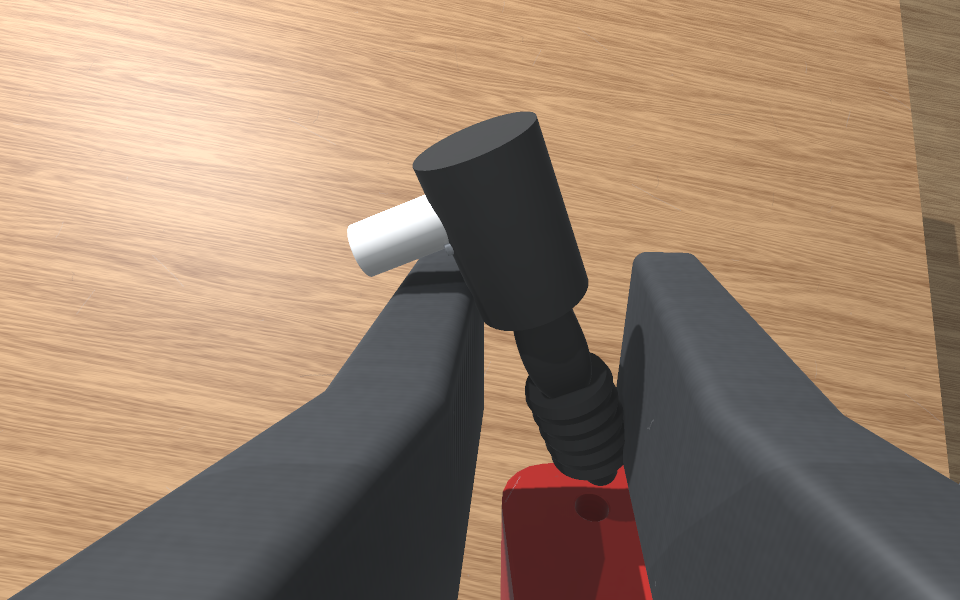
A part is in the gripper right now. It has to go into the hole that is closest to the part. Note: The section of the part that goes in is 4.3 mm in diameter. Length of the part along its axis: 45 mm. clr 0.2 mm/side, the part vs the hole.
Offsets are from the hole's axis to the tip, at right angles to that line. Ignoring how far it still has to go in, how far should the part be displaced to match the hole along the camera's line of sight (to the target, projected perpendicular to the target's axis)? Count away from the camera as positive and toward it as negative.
+3 mm
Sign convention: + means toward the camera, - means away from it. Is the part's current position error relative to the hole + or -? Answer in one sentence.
The error is +.
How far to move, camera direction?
3 mm away from the camera.
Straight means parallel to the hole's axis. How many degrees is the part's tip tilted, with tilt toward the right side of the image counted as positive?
19°
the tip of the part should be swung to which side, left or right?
left
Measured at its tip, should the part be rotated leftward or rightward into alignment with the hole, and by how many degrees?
Leftward, 19°
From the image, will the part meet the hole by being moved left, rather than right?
Yes
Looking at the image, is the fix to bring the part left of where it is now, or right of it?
The fix is to bring it left.
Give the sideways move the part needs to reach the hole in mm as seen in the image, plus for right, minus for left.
-1 mm
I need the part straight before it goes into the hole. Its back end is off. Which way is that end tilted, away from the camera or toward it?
Toward the camera.
